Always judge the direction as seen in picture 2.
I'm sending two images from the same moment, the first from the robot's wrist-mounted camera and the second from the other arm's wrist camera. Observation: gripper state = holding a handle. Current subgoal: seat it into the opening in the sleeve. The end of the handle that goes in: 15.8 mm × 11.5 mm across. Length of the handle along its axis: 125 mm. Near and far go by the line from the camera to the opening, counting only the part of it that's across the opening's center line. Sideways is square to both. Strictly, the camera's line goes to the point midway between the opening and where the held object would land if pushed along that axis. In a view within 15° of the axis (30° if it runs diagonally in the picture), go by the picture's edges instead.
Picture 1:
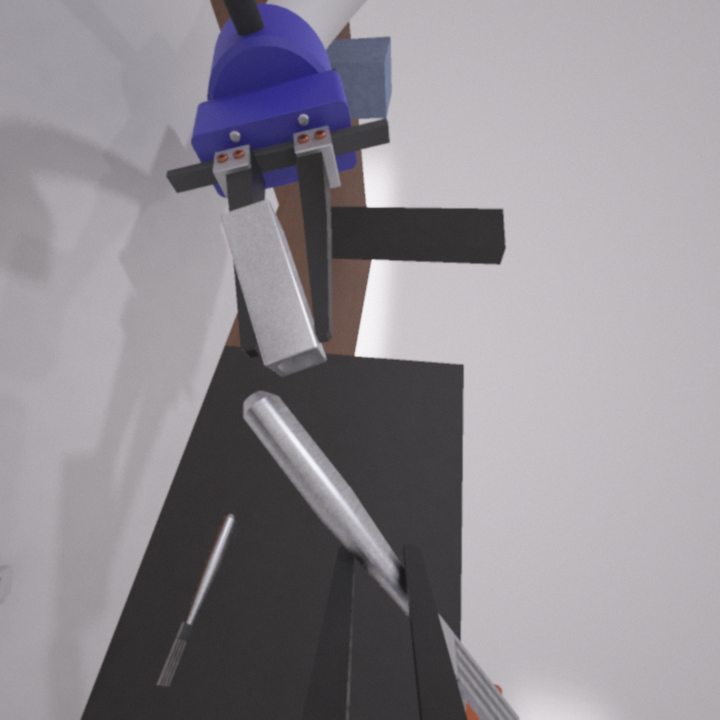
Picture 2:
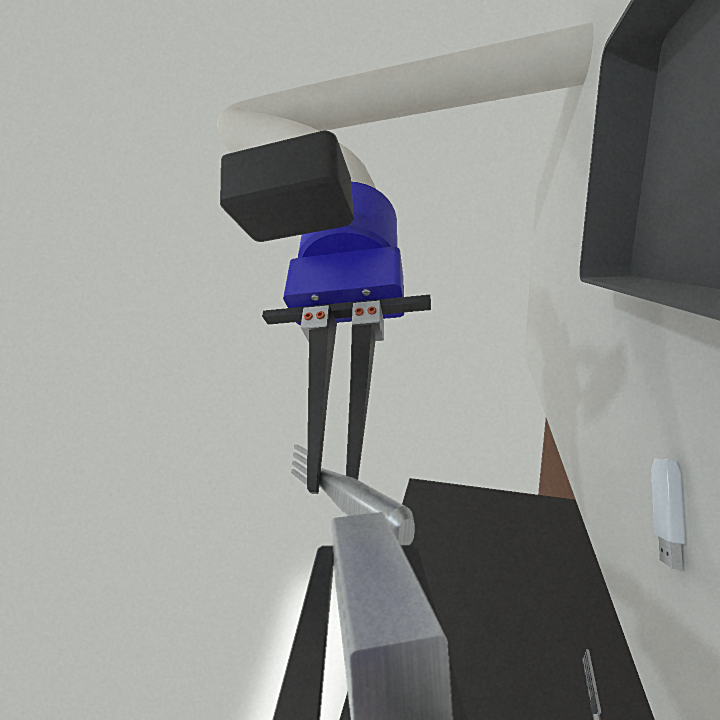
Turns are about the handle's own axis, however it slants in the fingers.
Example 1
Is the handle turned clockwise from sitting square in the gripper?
yes
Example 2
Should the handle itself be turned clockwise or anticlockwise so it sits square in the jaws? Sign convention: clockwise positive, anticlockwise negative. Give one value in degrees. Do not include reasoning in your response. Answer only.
-11
